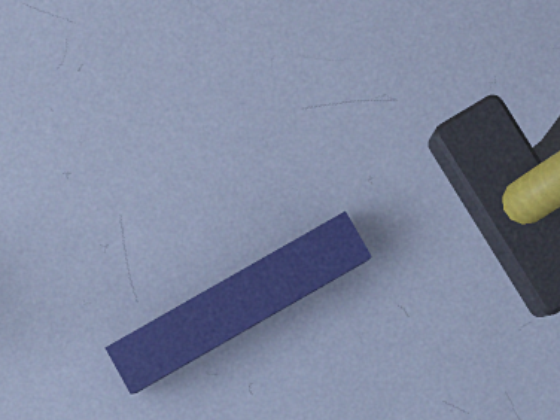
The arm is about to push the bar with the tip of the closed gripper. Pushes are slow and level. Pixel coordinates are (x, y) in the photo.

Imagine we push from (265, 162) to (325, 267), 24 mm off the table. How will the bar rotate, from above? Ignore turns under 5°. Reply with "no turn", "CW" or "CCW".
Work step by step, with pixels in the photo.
In the photo, it goes mostly down.
The center of mass is at (239, 303).
The push's line passes right of the center of mass.
Pushing down, right of the center of mass, turns it clockwise.
Answer: CW
